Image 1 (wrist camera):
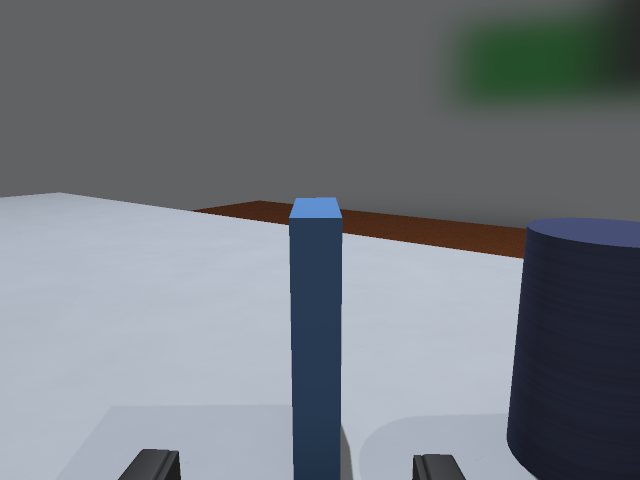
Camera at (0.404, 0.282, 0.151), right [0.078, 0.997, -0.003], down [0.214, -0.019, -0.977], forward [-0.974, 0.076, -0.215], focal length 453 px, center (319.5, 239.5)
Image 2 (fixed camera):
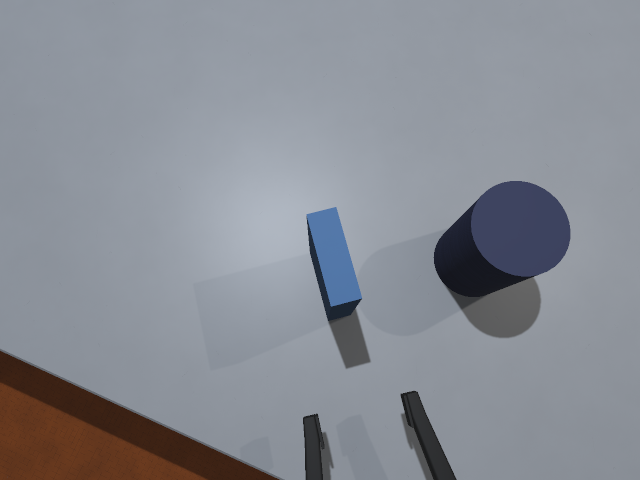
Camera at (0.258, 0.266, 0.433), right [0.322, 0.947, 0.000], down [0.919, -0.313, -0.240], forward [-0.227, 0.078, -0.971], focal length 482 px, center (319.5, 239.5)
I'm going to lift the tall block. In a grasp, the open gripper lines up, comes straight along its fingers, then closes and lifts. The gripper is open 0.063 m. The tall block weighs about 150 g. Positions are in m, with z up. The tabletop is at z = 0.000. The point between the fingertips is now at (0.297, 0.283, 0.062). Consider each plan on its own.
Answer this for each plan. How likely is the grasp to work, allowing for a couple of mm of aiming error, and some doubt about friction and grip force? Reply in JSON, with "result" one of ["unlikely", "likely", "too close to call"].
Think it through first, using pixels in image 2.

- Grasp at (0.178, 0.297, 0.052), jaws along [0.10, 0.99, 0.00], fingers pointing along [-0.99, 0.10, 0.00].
Open fingertips: (286, 259) and (361, 242)
Their height above the table: 0.052 m
Way in: clear.
The fingers overlap it by 0.052 m from their tips.
Width at the pads: 0.021 m
Once gripped, the pads press on it head-on.
Weight: about 150 g
Center of mass: (331, 271)
The pads can hold that.
Answer: {"result": "likely"}

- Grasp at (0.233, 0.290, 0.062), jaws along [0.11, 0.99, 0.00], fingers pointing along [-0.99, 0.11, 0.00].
Open fingertips: (299, 325) and (379, 307)
Their height above the table: 0.062 m
Way in: clear.
Between the pads: nothing. They close 0.003 m short of it.
Answer: {"result": "unlikely"}

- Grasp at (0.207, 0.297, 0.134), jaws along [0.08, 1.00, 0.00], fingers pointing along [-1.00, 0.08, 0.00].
Open fingertips: (291, 275) and (388, 252)
Their height above the table: 0.134 m
Way in: clear.
Between the pads: nothing. They close 0.005 m to the side of it.
Answer: {"result": "unlikely"}

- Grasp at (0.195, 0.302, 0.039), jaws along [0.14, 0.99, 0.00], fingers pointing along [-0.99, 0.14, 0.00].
Open fingertips: (299, 277) and (373, 263)
Their height above the table: 0.039 m
Way in: clear.
The fingers overlap it by 0.036 m from their tips.
Width at the pads: 0.021 m
Once gripped, the pads press on it head-on.
Weight: about 150 g
Center of mass: (331, 271)
The pads can hold that.
Answer: {"result": "likely"}

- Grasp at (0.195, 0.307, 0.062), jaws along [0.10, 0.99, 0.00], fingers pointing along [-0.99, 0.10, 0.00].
Open fingertips: (304, 273) and (382, 255)
Their height above the table: 0.062 m
Way in: clear.
The fingers overlap it by 0.036 m from their tips.
Width at the pads: 0.023 m
Once gripped, the pads press on it head-on.
Weight: about 150 g
Center of mass: (331, 271)
The pads can hold that.
Answer: {"result": "likely"}

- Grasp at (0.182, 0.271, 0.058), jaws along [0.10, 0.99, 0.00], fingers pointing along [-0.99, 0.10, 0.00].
Open fingertips: (256, 272) and (334, 255)
Their height above the table: 0.058 m
Way in: a finger hits the tall block at (347, 310).
Answer: {"result": "unlikely"}
